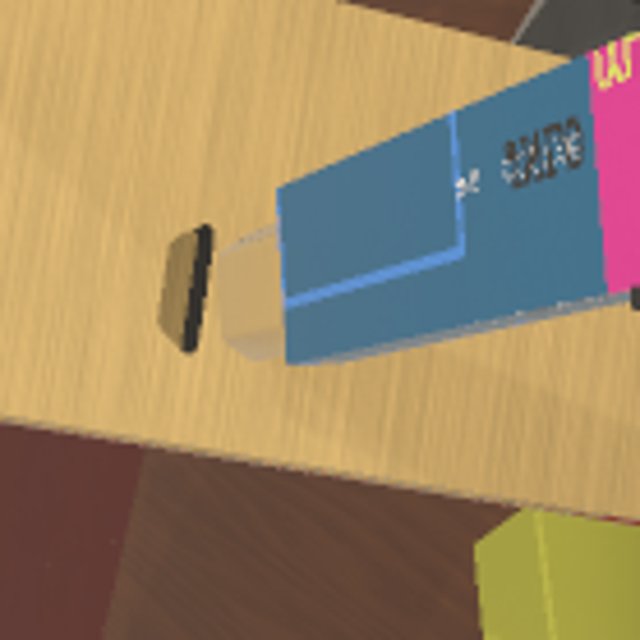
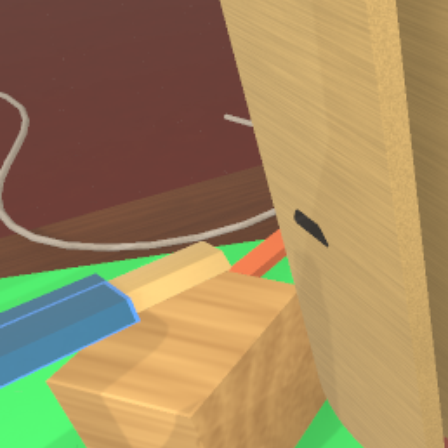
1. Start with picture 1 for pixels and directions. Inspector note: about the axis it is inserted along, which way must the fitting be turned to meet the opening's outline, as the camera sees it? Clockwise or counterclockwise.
clockwise

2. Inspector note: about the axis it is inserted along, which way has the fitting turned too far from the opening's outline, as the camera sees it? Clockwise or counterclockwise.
counterclockwise

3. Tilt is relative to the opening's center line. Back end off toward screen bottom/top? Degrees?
Toward screen top, 5°

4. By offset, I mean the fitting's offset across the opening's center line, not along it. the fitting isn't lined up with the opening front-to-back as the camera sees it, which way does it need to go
back, away from the camera

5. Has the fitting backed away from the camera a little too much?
No

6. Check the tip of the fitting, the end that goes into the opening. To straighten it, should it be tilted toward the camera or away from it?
Toward the camera

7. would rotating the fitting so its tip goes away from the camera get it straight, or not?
no

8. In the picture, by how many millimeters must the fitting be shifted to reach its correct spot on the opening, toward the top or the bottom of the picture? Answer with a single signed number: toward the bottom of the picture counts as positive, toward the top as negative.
-2 mm
